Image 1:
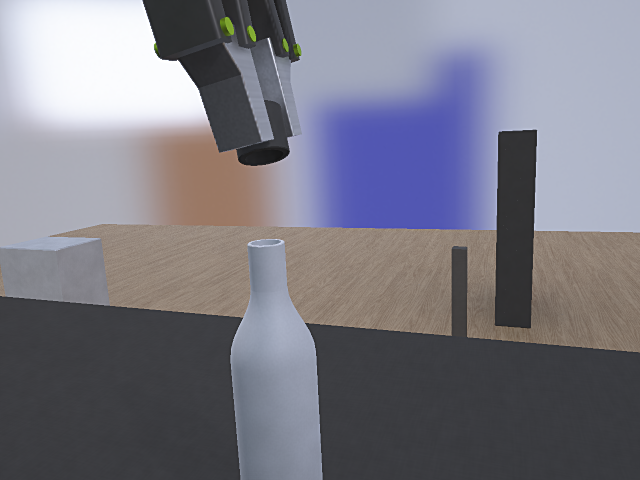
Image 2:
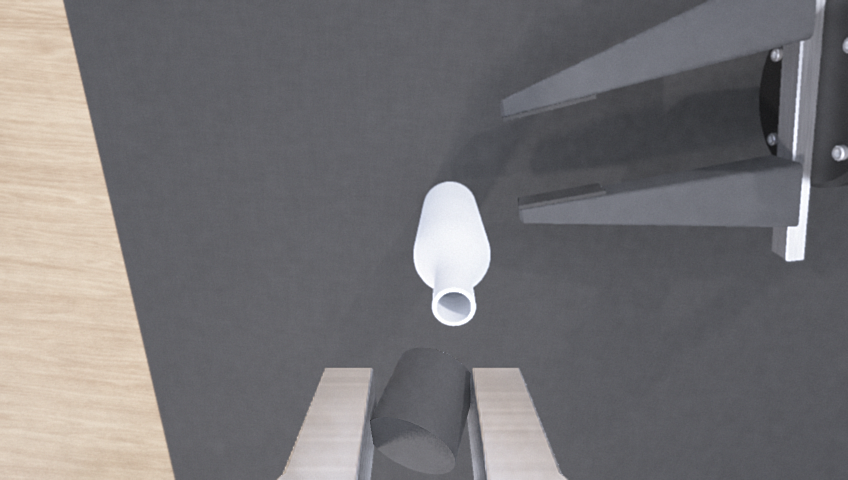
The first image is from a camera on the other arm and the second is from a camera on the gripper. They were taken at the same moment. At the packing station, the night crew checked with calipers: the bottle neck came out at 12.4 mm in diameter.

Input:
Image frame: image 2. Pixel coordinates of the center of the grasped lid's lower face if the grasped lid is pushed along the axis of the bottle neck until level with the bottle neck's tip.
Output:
(438, 307)
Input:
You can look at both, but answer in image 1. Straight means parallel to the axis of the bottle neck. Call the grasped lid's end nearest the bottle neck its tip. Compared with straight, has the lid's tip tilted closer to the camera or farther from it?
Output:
Closer to the camera.
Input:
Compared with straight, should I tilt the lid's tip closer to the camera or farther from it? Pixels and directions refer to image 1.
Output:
Farther from the camera.
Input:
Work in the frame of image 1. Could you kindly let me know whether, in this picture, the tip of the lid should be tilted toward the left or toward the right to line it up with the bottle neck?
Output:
The tip should be tilted toward the left.
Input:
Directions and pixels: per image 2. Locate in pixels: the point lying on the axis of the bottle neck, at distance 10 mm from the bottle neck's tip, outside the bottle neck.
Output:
(454, 326)
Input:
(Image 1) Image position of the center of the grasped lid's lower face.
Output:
(264, 157)
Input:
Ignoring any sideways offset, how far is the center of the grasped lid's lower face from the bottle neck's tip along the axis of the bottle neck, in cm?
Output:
2.8 cm
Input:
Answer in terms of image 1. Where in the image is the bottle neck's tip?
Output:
(265, 242)
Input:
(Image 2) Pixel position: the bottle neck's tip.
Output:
(453, 307)
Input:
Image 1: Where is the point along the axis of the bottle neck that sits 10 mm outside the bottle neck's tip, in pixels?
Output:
(263, 212)
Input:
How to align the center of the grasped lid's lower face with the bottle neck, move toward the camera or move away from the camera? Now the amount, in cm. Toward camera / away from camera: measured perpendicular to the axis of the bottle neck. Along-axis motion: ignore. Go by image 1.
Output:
toward, 0.4 cm
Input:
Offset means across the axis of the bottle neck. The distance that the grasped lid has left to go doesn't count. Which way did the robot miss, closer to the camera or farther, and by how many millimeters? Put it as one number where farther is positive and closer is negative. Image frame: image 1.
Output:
+4 mm
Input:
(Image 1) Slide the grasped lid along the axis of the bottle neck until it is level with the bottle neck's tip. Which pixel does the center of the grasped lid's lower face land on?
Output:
(269, 239)
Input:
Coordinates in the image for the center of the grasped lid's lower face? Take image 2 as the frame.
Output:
(435, 374)
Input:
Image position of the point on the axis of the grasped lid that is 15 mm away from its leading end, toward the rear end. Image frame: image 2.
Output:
(411, 441)
